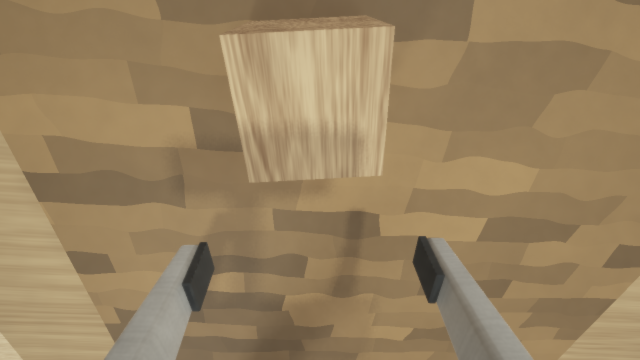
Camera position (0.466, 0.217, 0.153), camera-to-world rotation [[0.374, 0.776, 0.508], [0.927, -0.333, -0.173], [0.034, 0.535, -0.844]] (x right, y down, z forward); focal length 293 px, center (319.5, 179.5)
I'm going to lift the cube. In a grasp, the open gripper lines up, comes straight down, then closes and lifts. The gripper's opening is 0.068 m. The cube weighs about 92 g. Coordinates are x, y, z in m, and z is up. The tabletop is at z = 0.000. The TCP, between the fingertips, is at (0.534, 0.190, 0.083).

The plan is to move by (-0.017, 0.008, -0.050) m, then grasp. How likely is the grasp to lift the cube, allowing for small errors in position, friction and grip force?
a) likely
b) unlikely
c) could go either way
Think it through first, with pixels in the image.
Open fingertips: (237, 139) and (390, 136)
Their height above the table: 0.033 m
Way in: clear.
The fingers overlap it by 0.020 m from their tips.
Width at the pads: 0.053 m
Once gripped, the pads press on it head-on.
Weight: about 92 g
Center of mass: (311, 93), 0.018 m horizontally from the middle of where it's gripped
The pads can hold that.
Answer: a

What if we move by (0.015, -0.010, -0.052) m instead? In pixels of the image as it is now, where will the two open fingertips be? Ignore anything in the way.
(238, 203) and (370, 200)

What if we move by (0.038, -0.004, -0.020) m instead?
(262, 277) and (409, 272)
